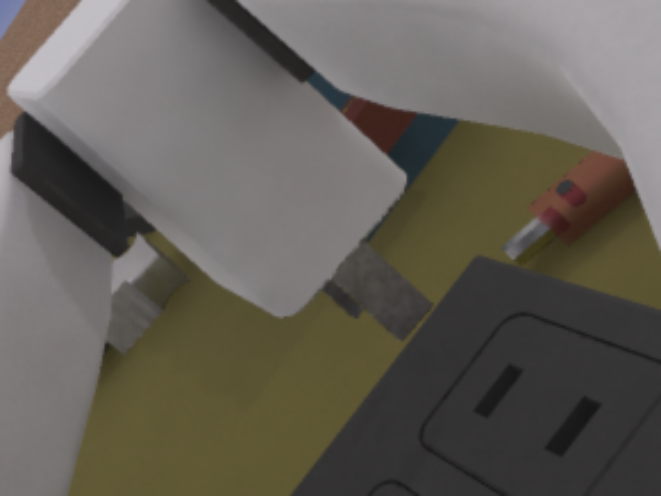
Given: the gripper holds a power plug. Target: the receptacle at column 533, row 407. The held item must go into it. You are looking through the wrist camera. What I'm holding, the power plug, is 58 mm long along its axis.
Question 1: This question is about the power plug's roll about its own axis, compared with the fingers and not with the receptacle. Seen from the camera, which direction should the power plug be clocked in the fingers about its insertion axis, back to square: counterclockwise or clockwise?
clockwise
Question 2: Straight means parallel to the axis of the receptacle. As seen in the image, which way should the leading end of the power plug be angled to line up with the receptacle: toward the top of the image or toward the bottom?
top
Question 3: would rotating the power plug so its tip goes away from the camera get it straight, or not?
yes
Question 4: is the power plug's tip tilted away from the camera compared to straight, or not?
no
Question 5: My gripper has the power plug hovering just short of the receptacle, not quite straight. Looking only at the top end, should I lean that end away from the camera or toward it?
Toward the camera.
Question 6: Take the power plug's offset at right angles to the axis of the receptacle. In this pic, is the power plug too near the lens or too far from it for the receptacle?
Too far
